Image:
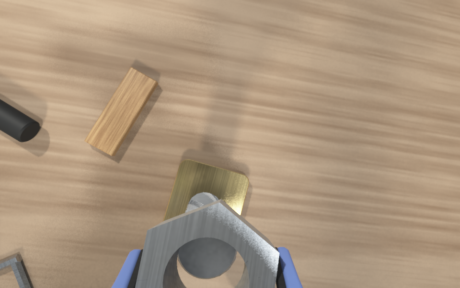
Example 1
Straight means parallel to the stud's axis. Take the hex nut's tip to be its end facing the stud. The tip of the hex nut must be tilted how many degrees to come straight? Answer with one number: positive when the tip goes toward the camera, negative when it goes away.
+6°
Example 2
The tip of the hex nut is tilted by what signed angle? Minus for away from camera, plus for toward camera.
-6°
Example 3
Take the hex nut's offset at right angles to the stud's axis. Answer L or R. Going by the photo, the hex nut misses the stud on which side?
R
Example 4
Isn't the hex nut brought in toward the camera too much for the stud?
No
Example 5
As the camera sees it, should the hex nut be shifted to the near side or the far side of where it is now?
the near side
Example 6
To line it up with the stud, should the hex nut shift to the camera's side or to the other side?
the camera's side
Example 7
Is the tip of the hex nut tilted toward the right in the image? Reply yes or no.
yes
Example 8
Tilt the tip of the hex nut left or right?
Left
